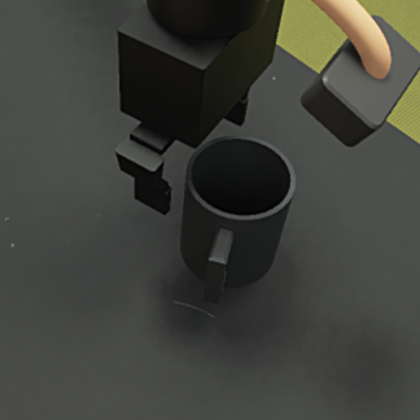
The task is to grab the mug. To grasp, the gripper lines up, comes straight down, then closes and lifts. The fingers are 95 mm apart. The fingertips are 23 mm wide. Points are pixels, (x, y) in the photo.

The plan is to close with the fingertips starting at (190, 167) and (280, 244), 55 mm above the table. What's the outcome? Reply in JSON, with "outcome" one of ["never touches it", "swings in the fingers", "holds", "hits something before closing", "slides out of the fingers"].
{"outcome": "holds"}
